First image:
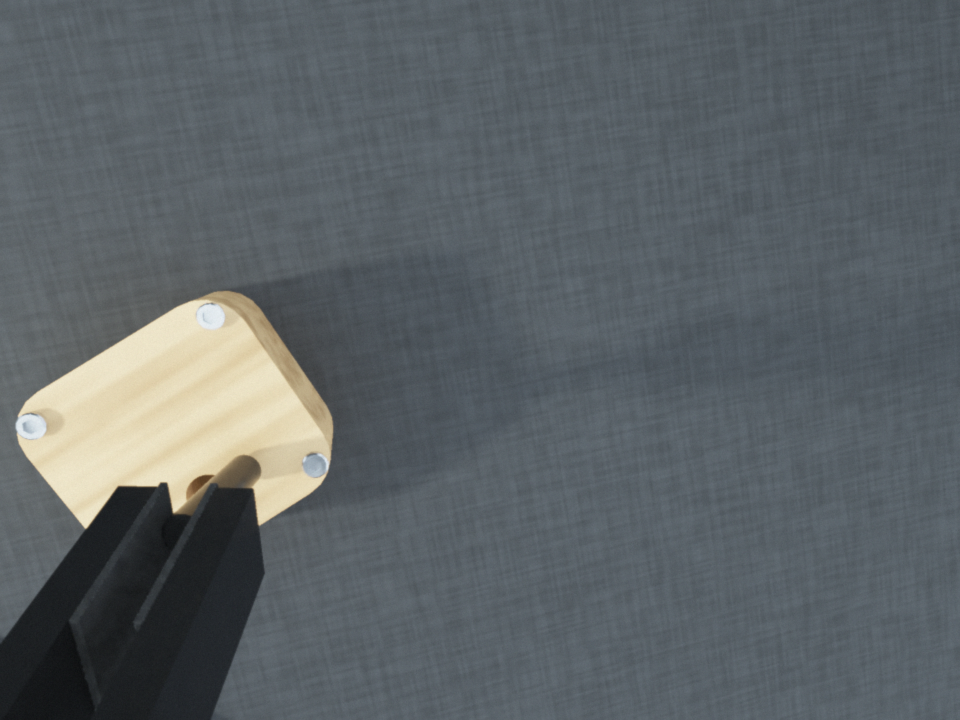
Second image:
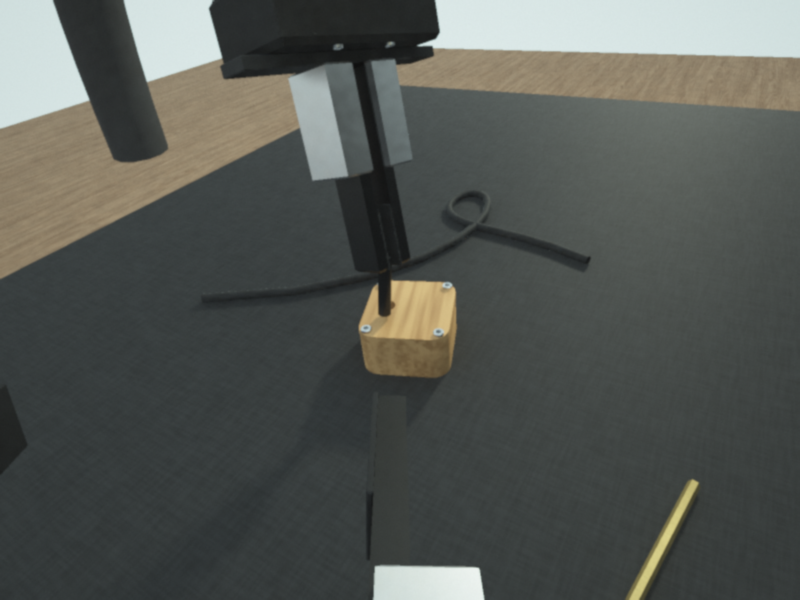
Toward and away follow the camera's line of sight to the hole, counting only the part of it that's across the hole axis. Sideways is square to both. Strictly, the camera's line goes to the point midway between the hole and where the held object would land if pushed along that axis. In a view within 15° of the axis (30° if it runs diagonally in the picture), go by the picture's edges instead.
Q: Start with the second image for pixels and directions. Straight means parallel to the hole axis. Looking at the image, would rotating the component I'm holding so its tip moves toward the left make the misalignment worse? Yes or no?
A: Yes
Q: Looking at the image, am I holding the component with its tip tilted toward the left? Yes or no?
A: Yes
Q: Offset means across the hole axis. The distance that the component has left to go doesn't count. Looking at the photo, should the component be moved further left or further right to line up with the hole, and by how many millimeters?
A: Further right, 2 mm
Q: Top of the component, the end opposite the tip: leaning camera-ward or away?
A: Away
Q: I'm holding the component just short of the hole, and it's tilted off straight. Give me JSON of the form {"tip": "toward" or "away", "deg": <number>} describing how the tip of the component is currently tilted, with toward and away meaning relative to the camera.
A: {"tip": "toward", "deg": 6}
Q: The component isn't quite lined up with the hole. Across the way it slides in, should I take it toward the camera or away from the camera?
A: away
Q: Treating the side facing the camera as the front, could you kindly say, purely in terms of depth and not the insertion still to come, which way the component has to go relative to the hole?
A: Toward the back
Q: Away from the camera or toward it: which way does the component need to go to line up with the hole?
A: away
